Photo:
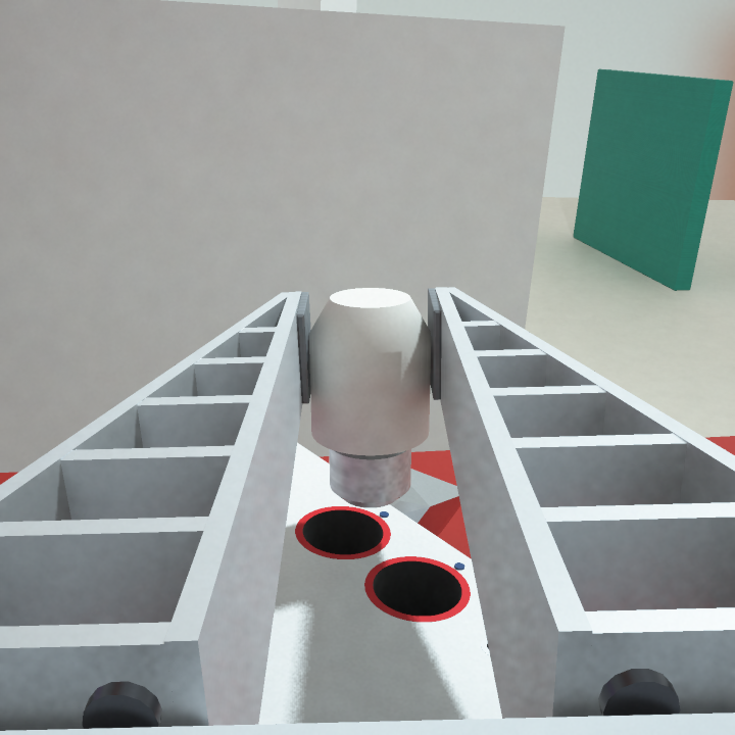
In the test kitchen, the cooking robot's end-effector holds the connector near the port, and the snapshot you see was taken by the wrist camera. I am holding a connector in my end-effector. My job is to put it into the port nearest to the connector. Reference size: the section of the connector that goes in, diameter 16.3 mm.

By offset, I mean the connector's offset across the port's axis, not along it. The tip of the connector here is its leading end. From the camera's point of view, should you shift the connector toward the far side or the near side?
The far side
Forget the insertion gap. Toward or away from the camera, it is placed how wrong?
Too much toward the camera
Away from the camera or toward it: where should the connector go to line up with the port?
Away from it
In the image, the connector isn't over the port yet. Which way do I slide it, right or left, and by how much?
Left, 5.1 mm
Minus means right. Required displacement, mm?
5.1 mm
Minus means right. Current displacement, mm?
-5.1 mm
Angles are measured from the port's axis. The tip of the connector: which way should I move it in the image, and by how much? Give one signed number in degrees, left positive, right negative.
3.2°
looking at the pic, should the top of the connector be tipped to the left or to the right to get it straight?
right
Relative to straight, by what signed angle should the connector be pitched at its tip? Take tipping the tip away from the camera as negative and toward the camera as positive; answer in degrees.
-2.5°
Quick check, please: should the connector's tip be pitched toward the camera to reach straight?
No
